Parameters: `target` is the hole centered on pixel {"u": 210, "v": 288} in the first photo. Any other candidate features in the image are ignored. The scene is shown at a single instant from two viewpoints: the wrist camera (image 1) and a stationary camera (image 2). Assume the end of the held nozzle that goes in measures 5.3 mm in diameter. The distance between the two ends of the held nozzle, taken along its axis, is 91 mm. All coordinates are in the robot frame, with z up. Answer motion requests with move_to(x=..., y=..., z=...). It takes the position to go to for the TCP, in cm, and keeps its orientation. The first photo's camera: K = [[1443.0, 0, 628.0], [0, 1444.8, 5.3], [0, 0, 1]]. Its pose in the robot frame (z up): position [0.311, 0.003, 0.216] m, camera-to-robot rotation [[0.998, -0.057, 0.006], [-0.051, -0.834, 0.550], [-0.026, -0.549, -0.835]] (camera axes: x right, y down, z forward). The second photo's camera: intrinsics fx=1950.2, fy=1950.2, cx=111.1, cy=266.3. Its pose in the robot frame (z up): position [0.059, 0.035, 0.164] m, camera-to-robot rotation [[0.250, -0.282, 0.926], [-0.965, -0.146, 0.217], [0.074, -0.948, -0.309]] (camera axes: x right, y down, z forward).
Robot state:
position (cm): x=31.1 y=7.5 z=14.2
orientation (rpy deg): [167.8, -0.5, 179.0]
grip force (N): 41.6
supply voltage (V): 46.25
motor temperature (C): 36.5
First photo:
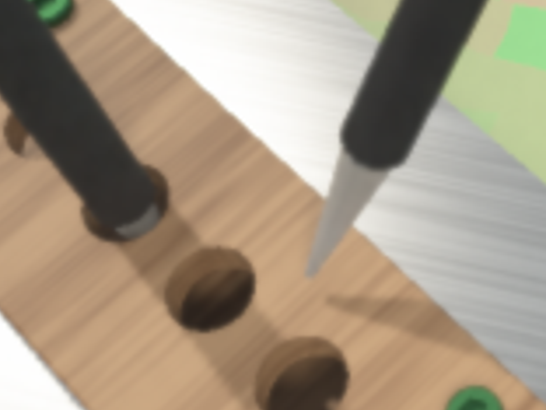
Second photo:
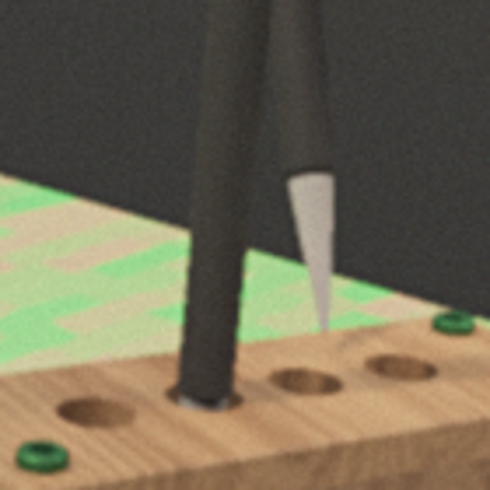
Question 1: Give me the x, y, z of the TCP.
x=31.1 y=7.5 z=14.2
